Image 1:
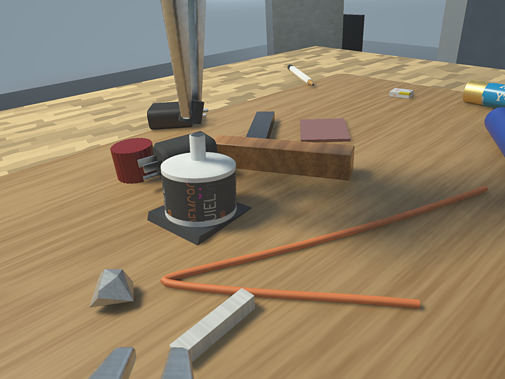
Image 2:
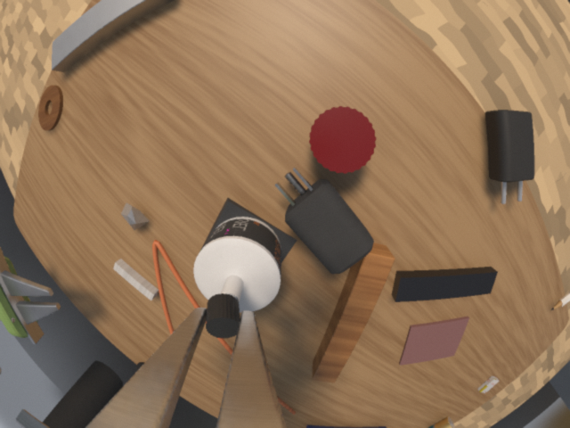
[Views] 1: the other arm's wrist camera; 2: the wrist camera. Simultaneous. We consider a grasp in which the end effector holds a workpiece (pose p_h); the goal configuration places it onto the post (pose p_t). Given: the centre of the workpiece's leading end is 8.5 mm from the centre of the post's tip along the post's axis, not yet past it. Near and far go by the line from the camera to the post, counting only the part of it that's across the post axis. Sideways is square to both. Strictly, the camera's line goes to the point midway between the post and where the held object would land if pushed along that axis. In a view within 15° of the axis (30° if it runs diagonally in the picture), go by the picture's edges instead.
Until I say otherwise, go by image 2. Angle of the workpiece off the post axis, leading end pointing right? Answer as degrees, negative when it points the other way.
-13
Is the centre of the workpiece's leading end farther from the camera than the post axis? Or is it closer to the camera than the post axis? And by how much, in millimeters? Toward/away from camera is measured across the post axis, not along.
Closer, 3.8 mm
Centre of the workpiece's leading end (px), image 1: [189, 122]
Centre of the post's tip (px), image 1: [197, 134]
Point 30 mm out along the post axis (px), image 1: [194, 88]
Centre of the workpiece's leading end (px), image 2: [223, 304]
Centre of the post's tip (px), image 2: [228, 300]
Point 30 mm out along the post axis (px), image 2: [215, 344]
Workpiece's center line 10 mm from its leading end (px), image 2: [223, 321]
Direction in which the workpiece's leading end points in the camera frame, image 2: [-0.19, -0.44, 0.88]
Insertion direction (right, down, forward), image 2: [0.01, -0.32, 0.95]
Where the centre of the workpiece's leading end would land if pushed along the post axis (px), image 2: [226, 294]
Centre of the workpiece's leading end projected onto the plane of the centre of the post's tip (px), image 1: [190, 134]
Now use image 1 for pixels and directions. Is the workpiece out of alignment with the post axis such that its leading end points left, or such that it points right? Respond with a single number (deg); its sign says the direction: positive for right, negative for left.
-11
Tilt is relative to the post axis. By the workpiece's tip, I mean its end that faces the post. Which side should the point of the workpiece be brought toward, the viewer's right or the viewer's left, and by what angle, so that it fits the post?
The viewer's right, 11°
